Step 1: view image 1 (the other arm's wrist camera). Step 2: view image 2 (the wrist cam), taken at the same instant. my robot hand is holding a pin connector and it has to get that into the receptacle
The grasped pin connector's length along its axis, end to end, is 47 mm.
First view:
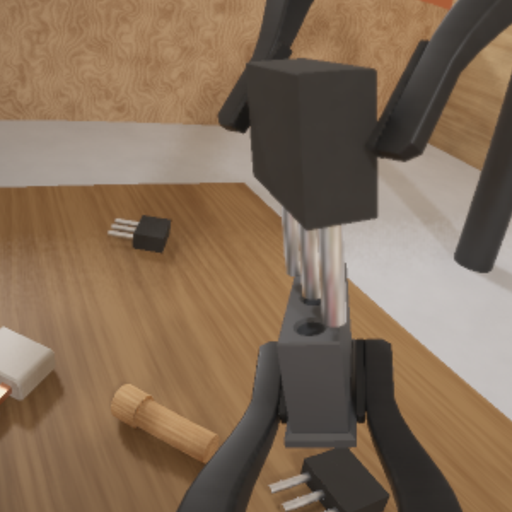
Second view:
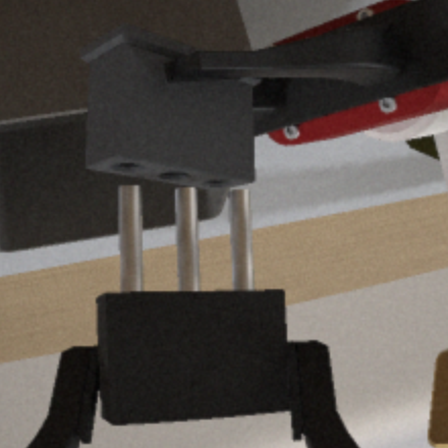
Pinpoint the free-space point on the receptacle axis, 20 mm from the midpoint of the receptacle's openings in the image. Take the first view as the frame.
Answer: (308, 210)
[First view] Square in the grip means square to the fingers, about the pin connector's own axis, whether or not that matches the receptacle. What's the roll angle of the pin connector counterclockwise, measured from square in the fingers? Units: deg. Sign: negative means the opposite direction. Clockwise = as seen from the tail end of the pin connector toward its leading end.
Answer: -22
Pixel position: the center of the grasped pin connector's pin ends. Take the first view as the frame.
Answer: (313, 294)
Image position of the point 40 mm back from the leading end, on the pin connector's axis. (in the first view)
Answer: (302, 102)
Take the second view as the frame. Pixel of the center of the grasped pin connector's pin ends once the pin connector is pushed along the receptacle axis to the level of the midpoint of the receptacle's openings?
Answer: (185, 178)
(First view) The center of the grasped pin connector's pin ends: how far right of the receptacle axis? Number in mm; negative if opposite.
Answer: 0
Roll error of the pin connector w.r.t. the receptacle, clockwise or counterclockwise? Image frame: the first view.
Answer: Counterclockwise
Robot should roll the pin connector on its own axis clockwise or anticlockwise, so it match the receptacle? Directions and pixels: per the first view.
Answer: clockwise
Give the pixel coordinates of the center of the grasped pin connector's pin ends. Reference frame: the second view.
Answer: (186, 189)
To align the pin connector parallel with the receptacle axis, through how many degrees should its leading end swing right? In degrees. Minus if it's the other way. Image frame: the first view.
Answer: 1
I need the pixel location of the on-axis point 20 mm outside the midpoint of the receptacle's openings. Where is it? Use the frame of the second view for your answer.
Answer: (176, 271)
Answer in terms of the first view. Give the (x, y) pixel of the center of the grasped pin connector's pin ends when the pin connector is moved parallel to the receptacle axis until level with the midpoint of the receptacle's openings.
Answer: (314, 304)
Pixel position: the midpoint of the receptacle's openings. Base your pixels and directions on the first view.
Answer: (315, 297)
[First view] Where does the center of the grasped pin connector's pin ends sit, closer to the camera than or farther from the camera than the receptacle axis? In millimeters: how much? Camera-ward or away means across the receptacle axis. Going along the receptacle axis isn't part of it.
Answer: Closer, 3 mm
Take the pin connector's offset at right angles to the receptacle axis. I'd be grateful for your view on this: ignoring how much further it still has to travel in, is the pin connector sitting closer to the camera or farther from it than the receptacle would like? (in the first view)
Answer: closer
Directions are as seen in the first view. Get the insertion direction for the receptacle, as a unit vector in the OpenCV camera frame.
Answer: [0.03, 0.93, 0.36]
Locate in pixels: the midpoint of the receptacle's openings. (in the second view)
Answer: (174, 176)
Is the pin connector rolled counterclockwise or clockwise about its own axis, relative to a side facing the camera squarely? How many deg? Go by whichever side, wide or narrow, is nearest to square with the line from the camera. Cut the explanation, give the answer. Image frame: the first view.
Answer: Counterclockwise, 18 degrees
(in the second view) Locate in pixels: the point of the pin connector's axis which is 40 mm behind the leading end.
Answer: (193, 381)
